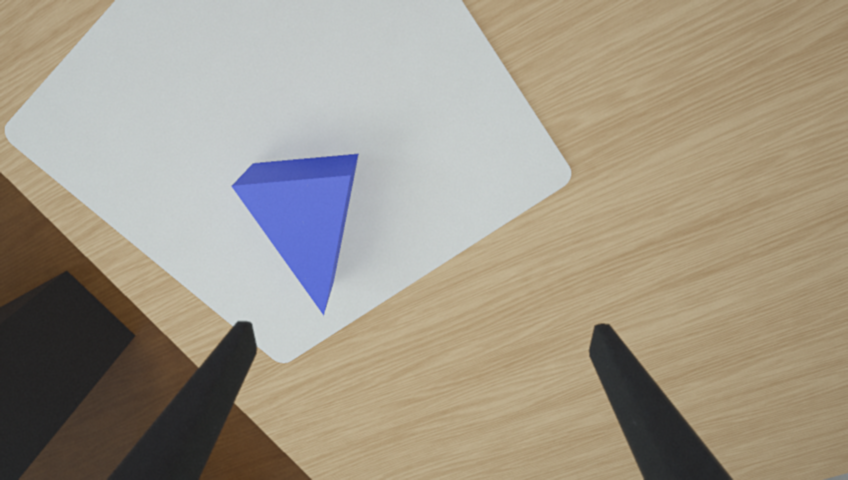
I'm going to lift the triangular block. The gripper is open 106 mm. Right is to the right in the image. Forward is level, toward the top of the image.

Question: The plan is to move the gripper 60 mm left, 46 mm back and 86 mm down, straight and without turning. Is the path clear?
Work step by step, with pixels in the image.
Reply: Path of the gripper's tip: (423, 336) to (308, 296)
Height above the table: 152 mm to 67 mm
Nothing is in the way.
Answer: Yes
